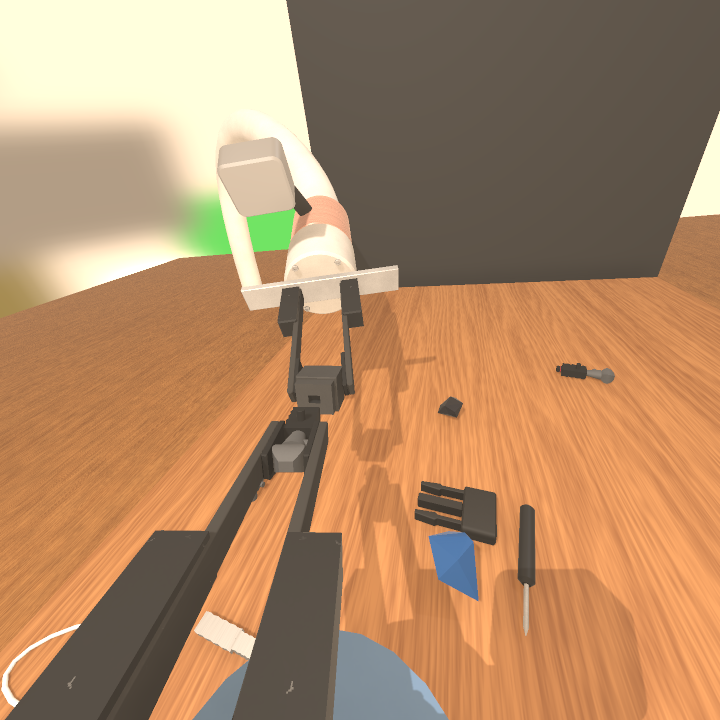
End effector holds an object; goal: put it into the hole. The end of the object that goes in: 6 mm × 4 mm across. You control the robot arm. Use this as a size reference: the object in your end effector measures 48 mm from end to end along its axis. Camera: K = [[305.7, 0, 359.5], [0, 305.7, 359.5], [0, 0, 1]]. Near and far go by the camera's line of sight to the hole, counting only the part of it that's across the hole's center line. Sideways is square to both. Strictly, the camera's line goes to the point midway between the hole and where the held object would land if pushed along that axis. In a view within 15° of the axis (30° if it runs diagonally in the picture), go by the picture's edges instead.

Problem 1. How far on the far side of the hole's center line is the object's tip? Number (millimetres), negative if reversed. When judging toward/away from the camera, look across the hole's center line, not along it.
0.3
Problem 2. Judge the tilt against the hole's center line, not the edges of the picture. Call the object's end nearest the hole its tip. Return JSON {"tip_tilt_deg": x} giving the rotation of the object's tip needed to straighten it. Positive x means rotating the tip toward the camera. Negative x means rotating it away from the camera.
{"tip_tilt_deg": 8}
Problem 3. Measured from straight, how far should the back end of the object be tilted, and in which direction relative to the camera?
8°, away from the camera
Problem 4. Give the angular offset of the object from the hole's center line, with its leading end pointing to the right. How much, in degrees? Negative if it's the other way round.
-4
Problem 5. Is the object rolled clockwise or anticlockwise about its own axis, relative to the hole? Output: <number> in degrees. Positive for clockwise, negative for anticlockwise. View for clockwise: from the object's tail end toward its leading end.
2
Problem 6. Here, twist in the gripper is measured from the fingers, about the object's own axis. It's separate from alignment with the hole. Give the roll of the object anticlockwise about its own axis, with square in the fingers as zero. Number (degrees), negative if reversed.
0
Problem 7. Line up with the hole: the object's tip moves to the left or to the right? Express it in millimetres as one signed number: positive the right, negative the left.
-0.2
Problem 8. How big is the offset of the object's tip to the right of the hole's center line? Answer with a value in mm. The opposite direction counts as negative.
0.2
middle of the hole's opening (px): [314, 399]
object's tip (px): [308, 409]
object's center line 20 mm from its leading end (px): [300, 429]
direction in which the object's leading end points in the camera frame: [0.02, -0.29, 0.96]
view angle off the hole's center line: 33°
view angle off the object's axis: 28°
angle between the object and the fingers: 0°
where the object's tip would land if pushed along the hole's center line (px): [314, 400]
